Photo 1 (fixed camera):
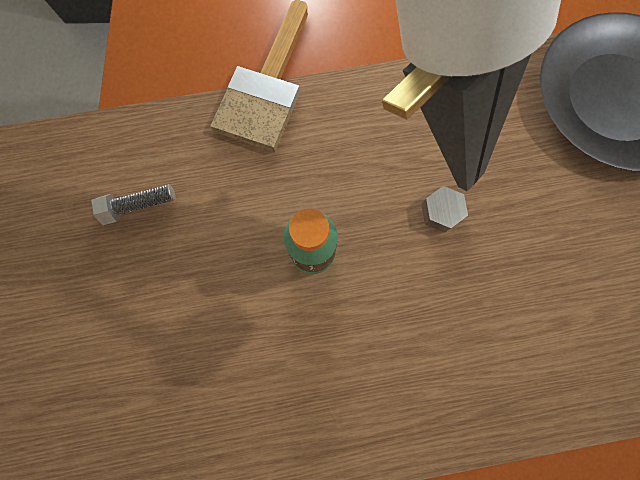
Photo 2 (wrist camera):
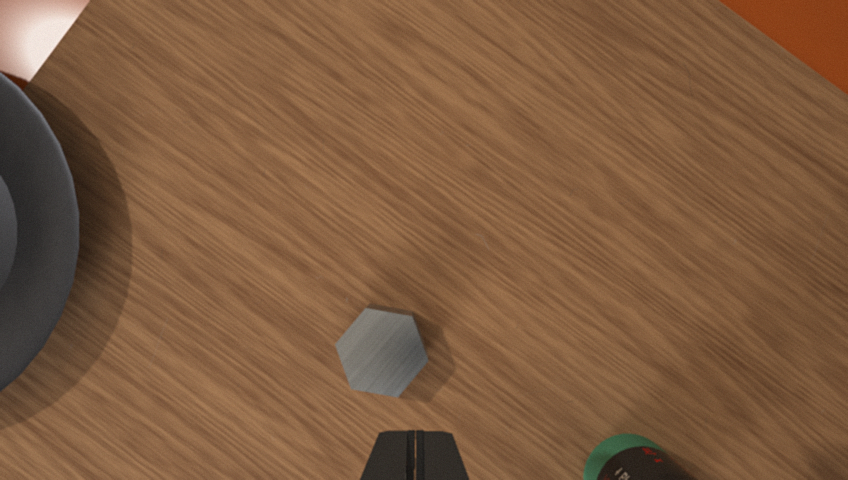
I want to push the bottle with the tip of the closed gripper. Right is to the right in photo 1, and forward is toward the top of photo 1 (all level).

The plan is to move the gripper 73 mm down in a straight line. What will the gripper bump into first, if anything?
Nothing
